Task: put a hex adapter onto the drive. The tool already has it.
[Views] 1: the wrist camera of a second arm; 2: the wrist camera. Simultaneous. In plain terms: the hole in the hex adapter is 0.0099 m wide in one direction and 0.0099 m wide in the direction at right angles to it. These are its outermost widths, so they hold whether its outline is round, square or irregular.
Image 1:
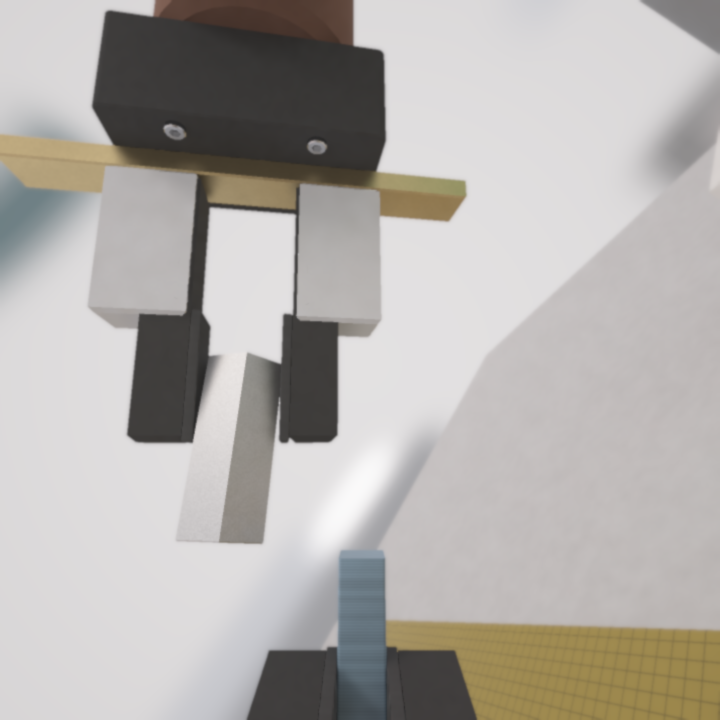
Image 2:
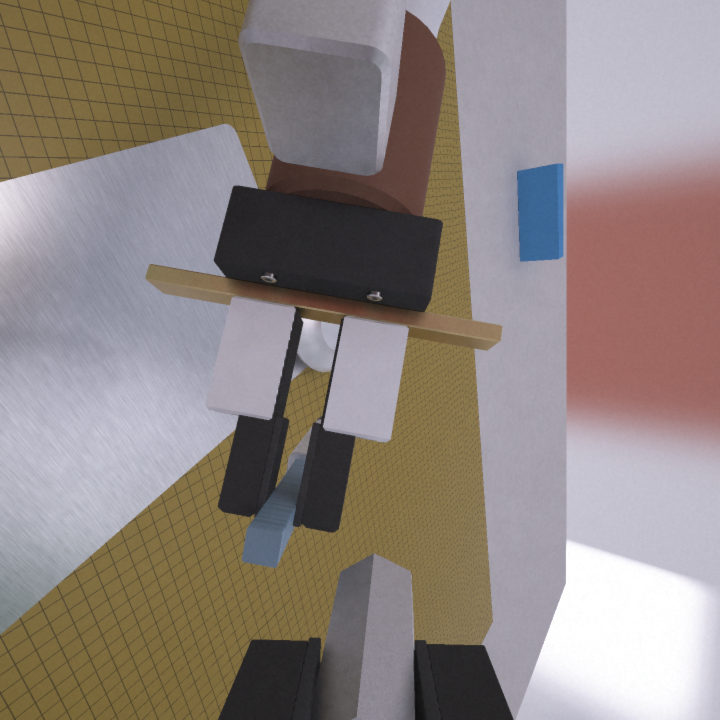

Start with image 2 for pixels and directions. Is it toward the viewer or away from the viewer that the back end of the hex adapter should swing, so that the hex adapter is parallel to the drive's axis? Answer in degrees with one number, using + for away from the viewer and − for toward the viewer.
-9
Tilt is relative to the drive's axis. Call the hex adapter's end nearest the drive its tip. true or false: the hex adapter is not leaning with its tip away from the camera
true
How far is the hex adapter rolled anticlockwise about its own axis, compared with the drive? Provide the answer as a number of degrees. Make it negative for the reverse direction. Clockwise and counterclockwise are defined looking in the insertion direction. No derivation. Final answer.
14
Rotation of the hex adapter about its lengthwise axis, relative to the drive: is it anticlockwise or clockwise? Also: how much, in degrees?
anticlockwise, 14°
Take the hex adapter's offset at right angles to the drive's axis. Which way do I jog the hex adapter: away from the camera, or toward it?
toward
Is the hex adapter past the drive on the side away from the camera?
Yes
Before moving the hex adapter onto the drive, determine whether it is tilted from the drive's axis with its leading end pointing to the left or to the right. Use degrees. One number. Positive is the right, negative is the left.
1
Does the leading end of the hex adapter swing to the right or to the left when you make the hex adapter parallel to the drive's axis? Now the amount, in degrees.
left, 1°
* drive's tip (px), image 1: (361, 554)
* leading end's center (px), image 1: (221, 542)
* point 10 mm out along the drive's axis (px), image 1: (361, 504)
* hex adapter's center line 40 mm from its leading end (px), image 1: (245, 375)
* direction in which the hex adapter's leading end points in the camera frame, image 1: [-0.03, 0.92, -0.39]
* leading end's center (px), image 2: (376, 588)
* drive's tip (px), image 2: (261, 547)
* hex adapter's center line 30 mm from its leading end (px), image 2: (367, 699)
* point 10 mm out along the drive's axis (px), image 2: (250, 567)
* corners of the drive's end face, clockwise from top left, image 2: (247, 526), (282, 533), (276, 568), (241, 561)
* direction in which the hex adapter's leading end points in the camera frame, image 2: [0.09, -0.19, 0.98]
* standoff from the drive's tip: 1.6 mm
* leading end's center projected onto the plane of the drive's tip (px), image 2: (376, 585)
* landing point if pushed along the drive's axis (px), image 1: (220, 550)
